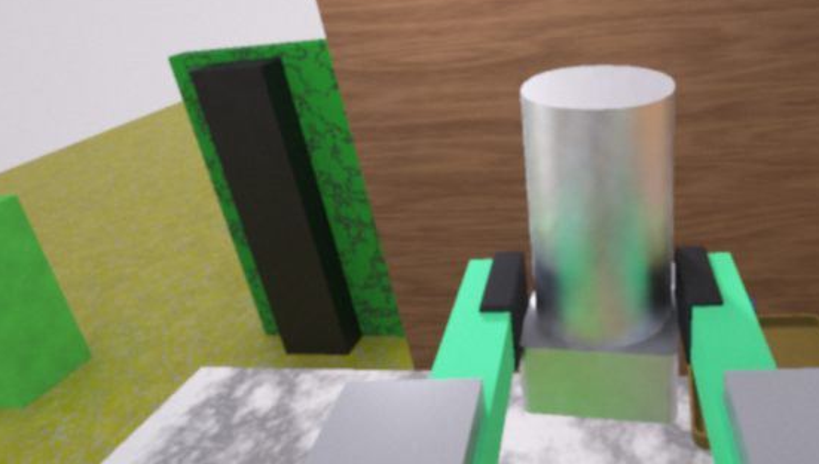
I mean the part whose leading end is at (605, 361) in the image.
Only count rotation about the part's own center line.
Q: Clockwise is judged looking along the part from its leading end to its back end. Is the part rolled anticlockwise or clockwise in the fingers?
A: Anticlockwise
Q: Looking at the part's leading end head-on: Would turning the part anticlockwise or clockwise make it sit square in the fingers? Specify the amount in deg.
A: Clockwise, 7.0°
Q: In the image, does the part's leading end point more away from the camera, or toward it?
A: Away
